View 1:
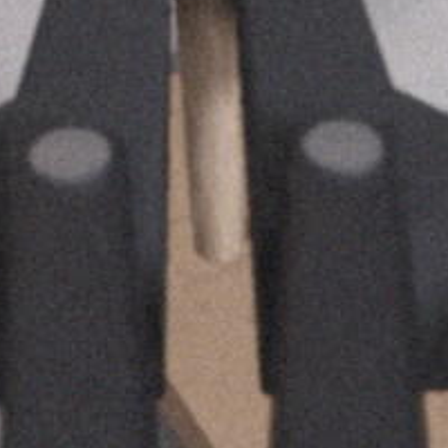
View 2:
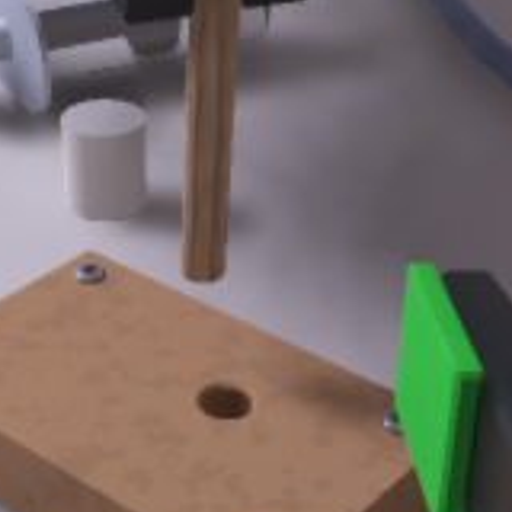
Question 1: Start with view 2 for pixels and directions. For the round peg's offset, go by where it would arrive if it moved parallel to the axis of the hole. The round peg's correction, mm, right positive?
3.4 mm
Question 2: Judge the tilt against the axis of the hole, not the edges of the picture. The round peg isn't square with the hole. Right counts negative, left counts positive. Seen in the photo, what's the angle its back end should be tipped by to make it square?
2°
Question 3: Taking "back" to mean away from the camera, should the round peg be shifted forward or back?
forward
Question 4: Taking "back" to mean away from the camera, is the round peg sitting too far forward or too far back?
too far back
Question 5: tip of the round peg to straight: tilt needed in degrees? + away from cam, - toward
-2°
